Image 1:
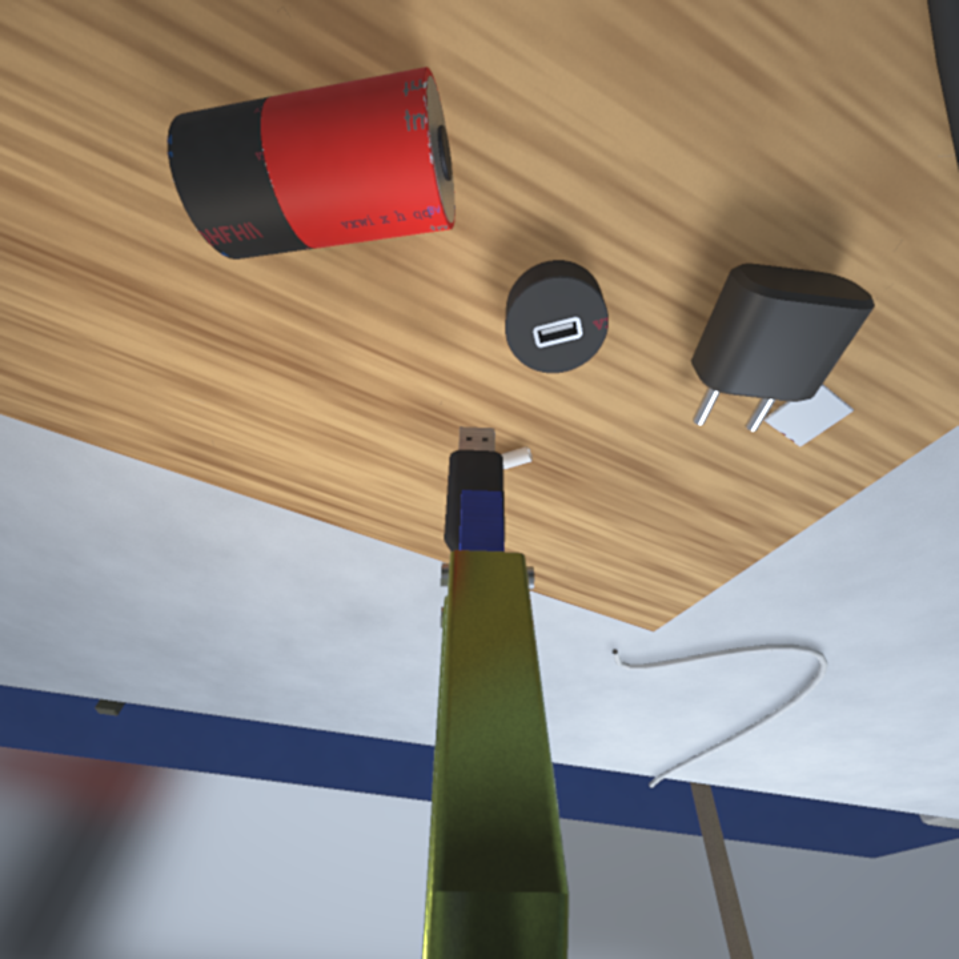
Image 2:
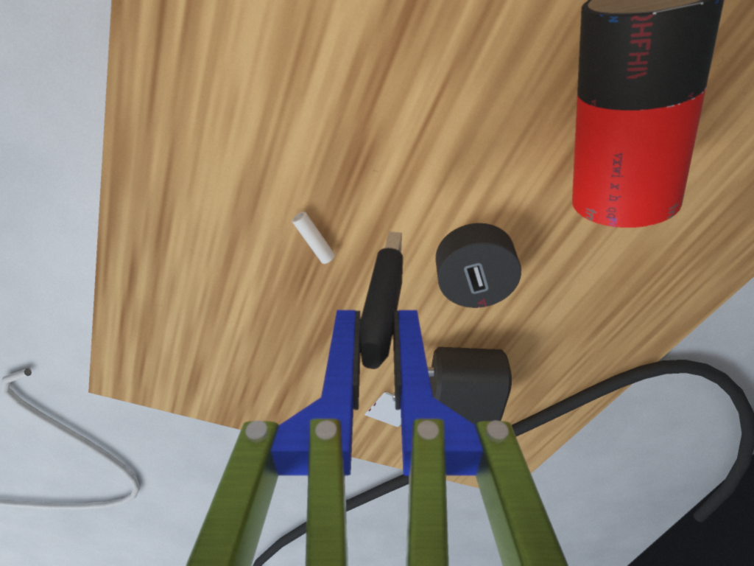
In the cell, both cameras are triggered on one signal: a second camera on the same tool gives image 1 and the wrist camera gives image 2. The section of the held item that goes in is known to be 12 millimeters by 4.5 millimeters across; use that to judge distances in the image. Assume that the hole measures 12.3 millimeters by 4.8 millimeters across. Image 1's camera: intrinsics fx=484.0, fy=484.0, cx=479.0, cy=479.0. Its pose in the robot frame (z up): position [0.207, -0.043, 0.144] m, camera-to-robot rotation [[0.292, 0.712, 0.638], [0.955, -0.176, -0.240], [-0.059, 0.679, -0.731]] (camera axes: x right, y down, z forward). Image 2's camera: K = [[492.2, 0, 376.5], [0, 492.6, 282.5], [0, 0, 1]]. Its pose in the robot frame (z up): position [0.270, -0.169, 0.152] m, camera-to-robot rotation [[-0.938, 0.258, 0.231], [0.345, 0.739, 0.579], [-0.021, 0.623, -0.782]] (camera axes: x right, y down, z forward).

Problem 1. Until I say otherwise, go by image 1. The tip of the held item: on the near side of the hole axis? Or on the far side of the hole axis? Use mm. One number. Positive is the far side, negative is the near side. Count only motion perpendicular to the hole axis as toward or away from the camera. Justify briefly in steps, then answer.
Image 1: tip at (476, 431), hole at (557, 332)
Image 2: tip at (395, 246), hole at (476, 278)
Let g be the gap along the axis, d the offset away from image 1's camera, and s the offset to the right in image 1
s ≈ -25.8 mm
In image 1 it looks 26.9 mm out along the axis: 0.44 g + 0.88 d + 0.16 s = 26.9
In image 2 it looks -16.6 mm out along the axis: 0.63 g - 0.15 d + 0.76 s = -16.6
Solving: g = 11.8 mm, d = 29.4 mm
Final answer: 29.4
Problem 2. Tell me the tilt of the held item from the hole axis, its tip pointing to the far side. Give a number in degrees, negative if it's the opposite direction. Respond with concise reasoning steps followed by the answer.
If it were straight, the held item would be seen about 37° from end-on
It's seen about 45° from end-on
Its tail end leans 45 - 37 = 8° to the far side, so its tip points to the near side
Final answer: -8
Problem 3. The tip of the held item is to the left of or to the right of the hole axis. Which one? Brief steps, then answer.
Tip at (476, 431), hole at (557, 332)
Gap along the axis ≈ 11.7 mm
Pushed straight in, it lands at (479, 411)
Its miss has a component of 77.7 px left
Scale that way ≈ 3.01 px/mm
Offset = 77.7 / 3.01 = 25.8 mm
Final answer: Left
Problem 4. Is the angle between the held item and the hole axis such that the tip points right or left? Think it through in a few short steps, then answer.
Tip at (476, 431)
20 mm back along its center line: (475, 477)
If it were straight, that would be at (472, 470)
The difference has a component of 2.6 px right
At about 3.22 px/mm, that's 2.6 / 3.22 = 0.8 mm
Its tail end leans asin(0.8 / 20) = 2° that way, so its tip points left
Final answer: Left
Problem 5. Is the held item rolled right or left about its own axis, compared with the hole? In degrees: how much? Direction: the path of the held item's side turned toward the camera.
20 degrees right
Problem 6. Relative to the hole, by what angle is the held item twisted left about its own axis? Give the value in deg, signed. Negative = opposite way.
-20
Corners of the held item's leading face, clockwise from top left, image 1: (459, 425), (495, 427), (494, 436), (459, 435)
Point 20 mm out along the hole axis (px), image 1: (561, 365)
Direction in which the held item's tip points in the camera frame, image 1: [0.01, -0.78, 0.63]
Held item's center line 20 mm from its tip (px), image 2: (386, 284)
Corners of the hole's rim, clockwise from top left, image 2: (466, 268), (478, 265), (485, 288), (473, 291)
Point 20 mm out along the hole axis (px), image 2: (484, 313)
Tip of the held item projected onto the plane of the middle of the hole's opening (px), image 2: (394, 227)
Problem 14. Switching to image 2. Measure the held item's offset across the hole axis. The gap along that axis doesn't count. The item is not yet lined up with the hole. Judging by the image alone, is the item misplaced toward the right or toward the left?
Toward the left
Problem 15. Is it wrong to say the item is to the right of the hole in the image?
Yes
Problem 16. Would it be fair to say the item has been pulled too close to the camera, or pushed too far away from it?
pulled
